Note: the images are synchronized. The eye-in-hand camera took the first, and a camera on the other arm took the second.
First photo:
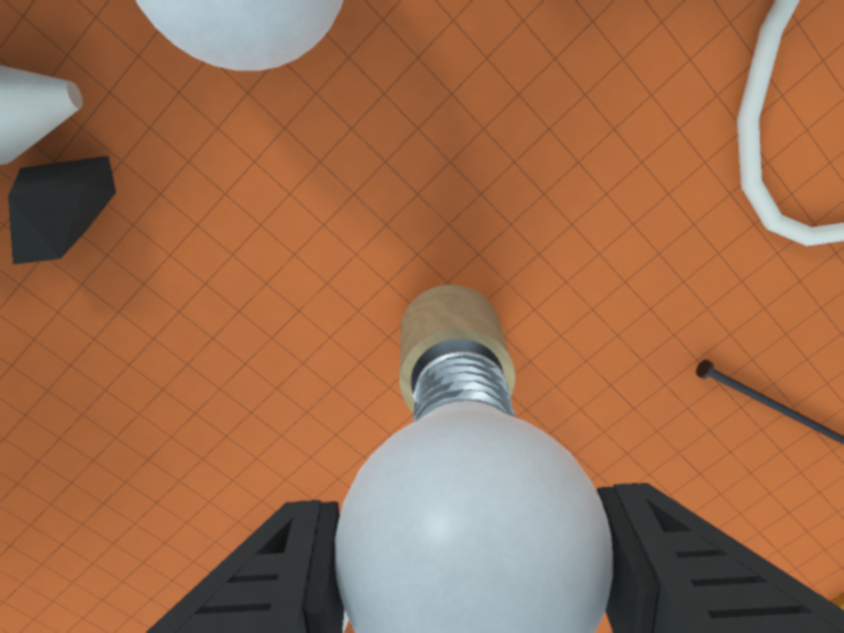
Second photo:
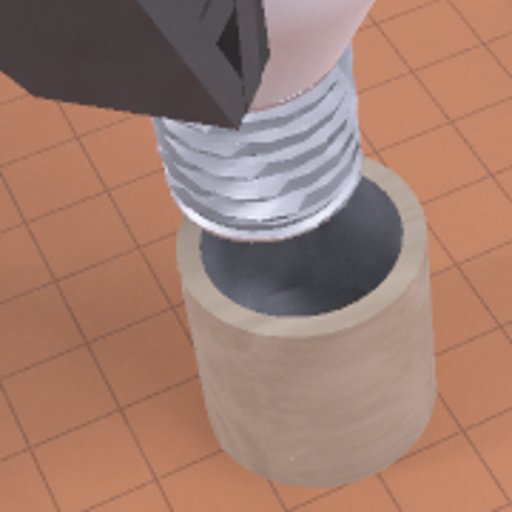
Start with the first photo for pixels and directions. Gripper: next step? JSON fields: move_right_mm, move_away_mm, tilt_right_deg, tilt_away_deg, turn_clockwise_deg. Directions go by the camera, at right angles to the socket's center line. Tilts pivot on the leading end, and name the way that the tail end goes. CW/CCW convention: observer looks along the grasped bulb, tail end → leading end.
{"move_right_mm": -0.4, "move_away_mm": 2.5, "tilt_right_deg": 3, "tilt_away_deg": 0, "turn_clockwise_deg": 0}
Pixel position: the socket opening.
(457,380)
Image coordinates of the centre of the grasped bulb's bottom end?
(461,390)
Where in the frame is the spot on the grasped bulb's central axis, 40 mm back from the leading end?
(472,563)
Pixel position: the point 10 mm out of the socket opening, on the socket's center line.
(461,409)
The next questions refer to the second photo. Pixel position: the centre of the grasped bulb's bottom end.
(265,170)
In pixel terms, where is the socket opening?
(301,237)
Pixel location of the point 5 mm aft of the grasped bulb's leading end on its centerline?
(259,131)
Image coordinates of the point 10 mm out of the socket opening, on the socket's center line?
(291,159)
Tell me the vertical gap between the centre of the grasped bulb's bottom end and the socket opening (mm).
7.9 mm
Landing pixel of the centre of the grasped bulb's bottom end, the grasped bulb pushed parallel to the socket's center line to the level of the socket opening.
(274,232)
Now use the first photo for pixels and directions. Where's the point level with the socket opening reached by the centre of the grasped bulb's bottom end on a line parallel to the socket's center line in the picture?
(457,369)
